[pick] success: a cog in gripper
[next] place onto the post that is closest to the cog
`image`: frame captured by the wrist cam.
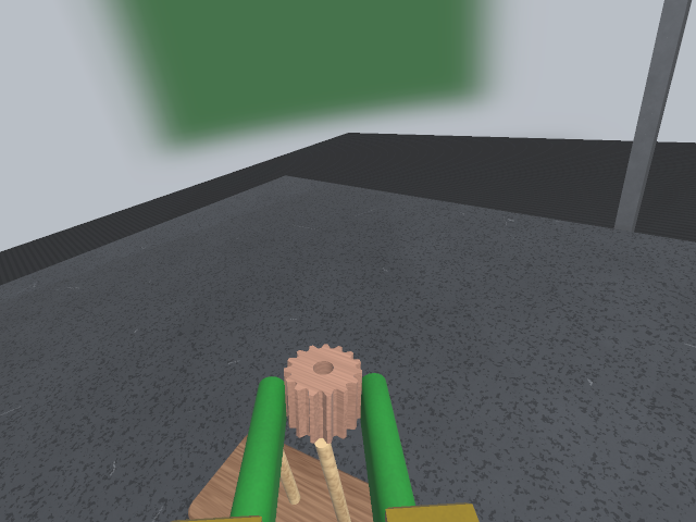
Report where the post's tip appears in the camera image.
(322, 440)

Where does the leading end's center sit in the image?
(323, 412)

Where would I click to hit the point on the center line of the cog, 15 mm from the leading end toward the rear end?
(323, 375)

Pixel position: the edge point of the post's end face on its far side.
(320, 434)

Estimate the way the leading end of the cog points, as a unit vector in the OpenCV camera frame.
[-0.02, 0.93, 0.38]

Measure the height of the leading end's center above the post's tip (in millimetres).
14.1 mm

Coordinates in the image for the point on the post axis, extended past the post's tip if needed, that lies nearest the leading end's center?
(314, 413)

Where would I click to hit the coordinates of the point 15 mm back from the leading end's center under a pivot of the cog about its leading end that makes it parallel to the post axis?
(315, 380)

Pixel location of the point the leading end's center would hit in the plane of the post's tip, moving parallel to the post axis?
(330, 439)

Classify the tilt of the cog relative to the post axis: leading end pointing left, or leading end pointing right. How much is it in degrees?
Left, 11°

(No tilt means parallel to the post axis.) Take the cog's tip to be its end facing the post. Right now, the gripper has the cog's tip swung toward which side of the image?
Left

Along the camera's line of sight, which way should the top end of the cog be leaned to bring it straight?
Toward the camera

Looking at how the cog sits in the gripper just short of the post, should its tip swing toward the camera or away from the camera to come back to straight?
Its tip should swing 4° away from the camera.
